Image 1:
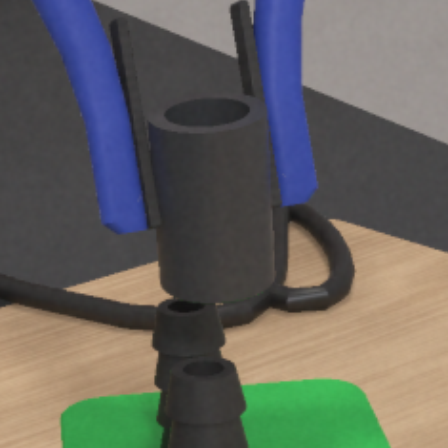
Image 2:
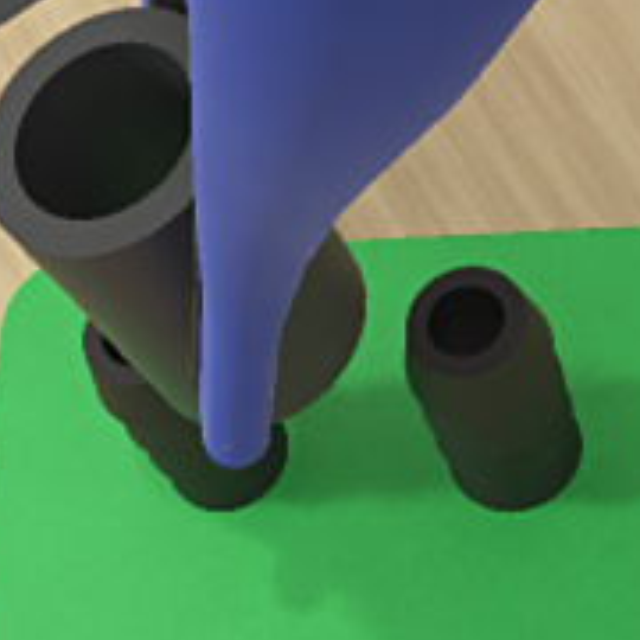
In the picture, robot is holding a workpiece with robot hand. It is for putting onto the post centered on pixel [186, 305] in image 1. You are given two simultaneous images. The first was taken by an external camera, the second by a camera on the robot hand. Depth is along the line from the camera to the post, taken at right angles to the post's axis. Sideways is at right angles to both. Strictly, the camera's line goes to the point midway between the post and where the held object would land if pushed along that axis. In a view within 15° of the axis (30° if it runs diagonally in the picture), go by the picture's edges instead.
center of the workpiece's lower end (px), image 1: (217, 279)
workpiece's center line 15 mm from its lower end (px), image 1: (212, 193)
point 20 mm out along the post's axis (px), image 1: (179, 193)
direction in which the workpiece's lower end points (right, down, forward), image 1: [0.09, 0.90, 0.42]
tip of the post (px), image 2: (465, 321)
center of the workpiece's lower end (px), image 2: (256, 323)
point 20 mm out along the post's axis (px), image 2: (419, 199)
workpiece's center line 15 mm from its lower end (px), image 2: (183, 231)
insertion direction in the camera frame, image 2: [0.31, 0.27, 0.91]
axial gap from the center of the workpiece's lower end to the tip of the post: 9.4 mm
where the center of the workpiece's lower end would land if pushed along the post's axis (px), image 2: (286, 372)
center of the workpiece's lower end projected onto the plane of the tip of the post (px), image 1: (220, 334)
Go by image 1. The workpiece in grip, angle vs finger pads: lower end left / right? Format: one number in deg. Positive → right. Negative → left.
2
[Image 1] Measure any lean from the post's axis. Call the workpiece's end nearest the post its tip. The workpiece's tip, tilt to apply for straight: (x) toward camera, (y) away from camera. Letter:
x
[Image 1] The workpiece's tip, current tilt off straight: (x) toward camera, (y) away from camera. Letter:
y
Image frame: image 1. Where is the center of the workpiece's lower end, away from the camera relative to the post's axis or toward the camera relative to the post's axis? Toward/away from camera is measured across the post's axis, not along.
toward
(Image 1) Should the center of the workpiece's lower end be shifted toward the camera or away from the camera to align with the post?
away
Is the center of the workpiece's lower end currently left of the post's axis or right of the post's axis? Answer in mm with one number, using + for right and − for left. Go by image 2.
-15.0
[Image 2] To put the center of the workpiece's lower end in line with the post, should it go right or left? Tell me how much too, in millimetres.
15.0 mm right
